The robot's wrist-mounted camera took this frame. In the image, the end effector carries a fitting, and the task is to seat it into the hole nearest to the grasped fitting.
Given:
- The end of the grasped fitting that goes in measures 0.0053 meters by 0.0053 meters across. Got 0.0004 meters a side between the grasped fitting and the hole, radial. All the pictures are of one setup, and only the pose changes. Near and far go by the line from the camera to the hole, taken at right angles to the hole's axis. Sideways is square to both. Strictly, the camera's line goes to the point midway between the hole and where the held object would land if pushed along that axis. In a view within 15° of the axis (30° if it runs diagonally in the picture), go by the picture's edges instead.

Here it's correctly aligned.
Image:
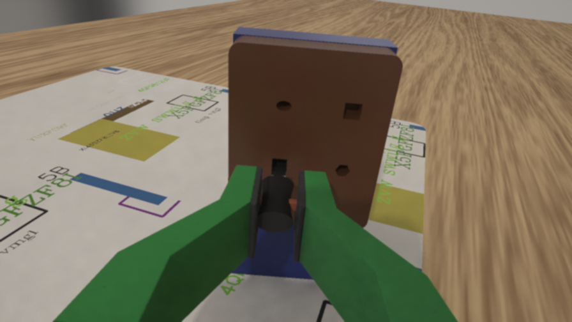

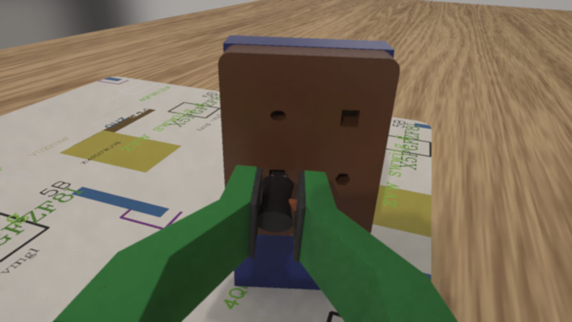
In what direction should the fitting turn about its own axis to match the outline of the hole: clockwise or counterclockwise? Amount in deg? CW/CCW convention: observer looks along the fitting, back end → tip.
Counterclockwise, 2.5°
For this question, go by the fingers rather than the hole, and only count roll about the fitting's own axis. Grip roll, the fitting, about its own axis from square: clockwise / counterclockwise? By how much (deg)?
0.0°
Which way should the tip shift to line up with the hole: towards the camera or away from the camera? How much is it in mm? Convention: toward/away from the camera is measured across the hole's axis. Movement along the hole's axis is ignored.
Away, 1 mm
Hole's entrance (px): (276, 176)

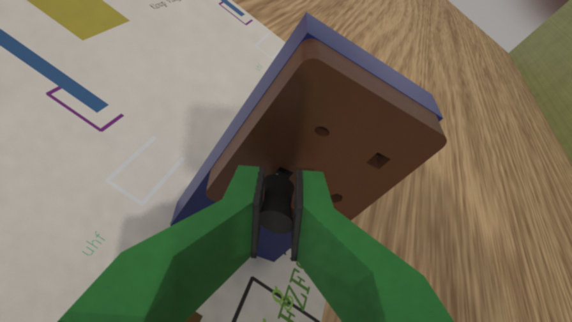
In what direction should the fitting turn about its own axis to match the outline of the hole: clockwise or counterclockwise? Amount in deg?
Clockwise, 5.2°
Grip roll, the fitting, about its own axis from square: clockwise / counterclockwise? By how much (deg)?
Clockwise, 23.3°
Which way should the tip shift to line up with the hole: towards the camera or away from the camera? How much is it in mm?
0 mm
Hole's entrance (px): (282, 174)

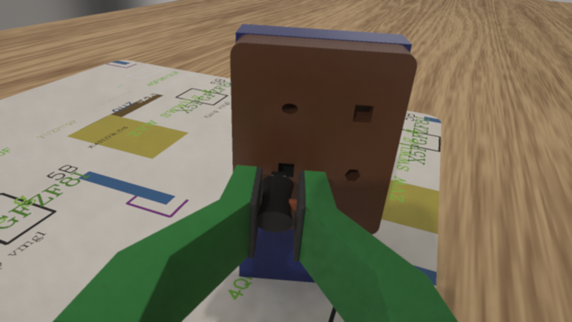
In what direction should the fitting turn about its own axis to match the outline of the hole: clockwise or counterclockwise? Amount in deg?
Counterclockwise, 1.2°
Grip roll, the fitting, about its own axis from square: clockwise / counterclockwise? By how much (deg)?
0.0°
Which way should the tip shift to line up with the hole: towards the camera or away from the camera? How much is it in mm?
Towards, 2 mm
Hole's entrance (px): (285, 170)

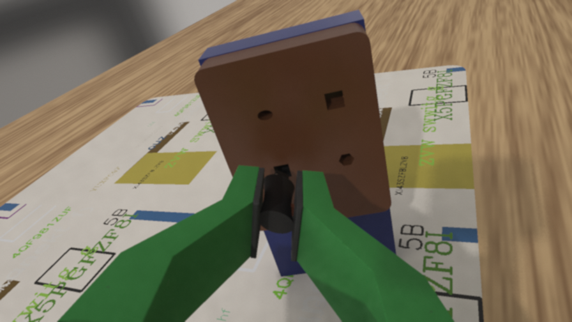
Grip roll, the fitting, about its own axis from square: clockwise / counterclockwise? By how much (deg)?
Clockwise, 21.1°
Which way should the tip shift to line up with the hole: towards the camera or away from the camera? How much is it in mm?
Away, 2 mm
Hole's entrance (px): (282, 171)

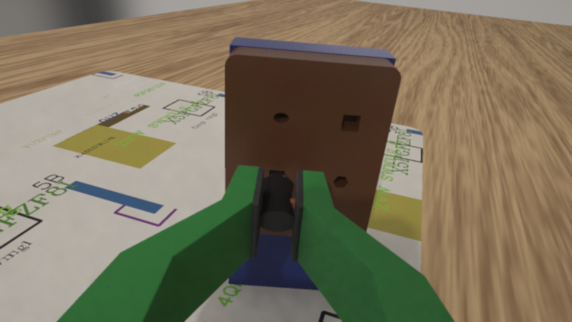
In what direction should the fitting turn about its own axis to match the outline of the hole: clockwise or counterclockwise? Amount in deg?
Counterclockwise, 0.3°
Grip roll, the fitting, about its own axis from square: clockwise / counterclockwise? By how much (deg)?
Clockwise, 0.3°
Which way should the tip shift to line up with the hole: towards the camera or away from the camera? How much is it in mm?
Away, 3 mm
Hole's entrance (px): (276, 177)

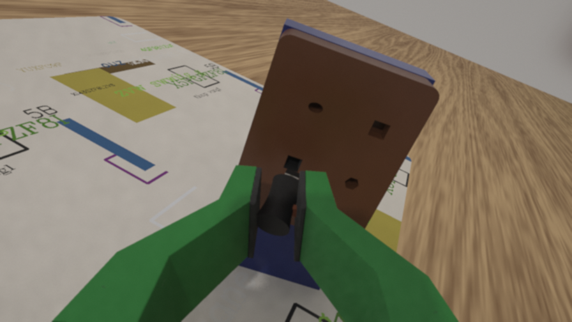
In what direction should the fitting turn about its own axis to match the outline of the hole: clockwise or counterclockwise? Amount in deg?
Clockwise, 0.9°
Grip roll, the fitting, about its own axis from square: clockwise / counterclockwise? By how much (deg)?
Clockwise, 12.9°
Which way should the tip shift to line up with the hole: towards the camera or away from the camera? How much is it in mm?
0 mm
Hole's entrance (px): (292, 163)

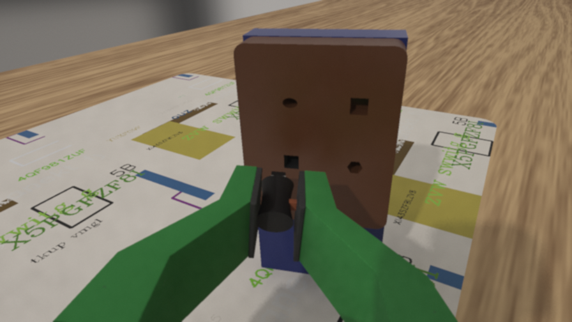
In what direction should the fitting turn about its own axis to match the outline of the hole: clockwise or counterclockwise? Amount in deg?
Counterclockwise, 5.9°
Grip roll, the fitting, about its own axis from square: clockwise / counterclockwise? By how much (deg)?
0.0°
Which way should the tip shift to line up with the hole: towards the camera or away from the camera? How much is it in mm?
Towards, 1 mm
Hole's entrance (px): (291, 162)
